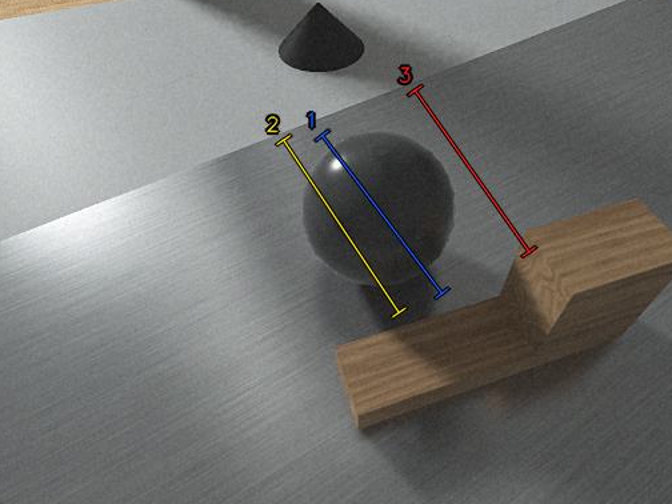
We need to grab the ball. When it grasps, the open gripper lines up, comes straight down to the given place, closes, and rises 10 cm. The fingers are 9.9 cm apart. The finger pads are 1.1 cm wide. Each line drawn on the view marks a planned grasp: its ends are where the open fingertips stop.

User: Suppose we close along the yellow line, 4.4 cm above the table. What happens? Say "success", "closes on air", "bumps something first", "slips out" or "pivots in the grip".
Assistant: slips out
